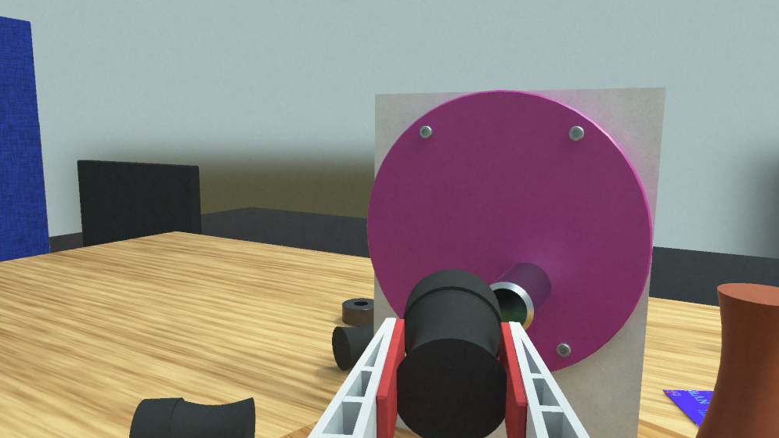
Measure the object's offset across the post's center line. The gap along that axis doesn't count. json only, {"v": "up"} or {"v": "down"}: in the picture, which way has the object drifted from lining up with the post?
{"v": "up"}

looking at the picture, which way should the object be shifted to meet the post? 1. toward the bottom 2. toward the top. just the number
1

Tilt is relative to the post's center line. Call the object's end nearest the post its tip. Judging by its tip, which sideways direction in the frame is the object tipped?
Left

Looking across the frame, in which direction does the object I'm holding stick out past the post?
To the left.

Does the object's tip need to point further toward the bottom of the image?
Yes

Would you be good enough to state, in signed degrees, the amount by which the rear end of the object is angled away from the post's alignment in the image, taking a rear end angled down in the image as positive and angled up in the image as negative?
+5°
